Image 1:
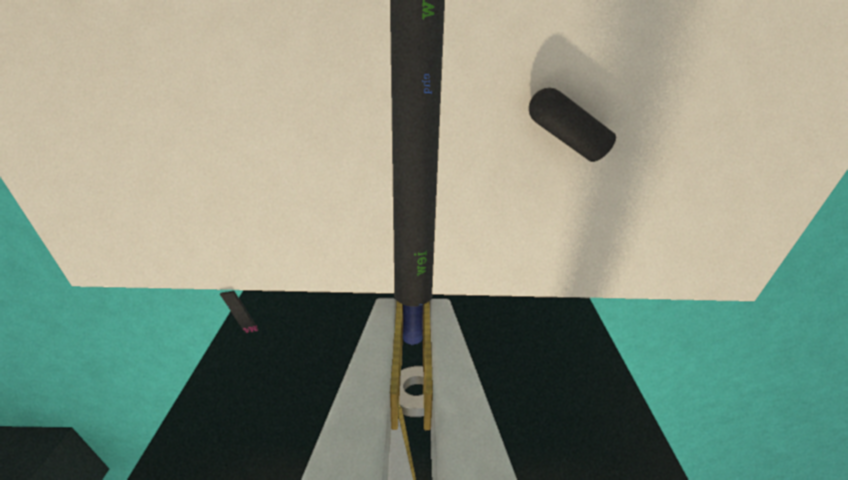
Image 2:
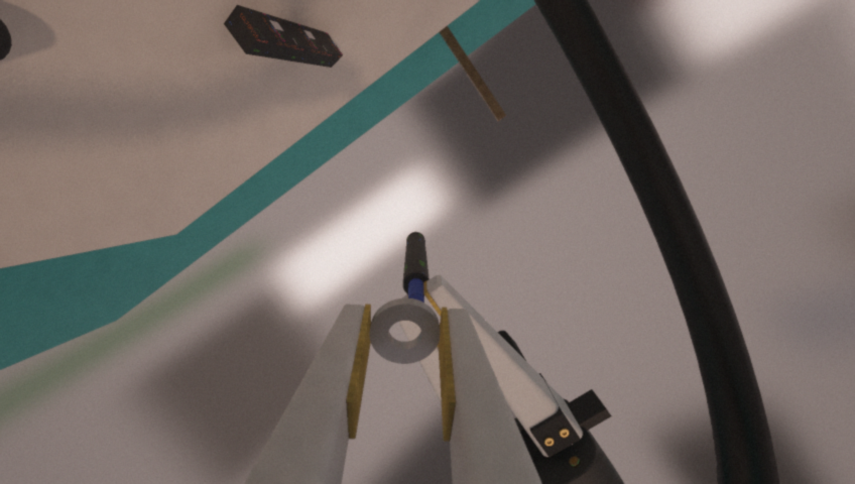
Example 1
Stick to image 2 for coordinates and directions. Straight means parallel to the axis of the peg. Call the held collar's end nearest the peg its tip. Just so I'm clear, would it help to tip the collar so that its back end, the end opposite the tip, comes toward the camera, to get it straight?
Yes
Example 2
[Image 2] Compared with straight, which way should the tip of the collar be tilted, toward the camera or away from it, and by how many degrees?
Away from the camera, 7.0°
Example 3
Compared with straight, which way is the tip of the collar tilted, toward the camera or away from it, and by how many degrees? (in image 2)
Toward the camera, 7.0°
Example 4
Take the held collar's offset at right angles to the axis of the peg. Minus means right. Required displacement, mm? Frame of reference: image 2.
-4.2 mm
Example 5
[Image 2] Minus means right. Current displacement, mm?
4.2 mm
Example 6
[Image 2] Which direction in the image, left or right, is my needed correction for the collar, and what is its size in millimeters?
Right, 4.2 mm
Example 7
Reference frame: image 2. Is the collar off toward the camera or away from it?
toward
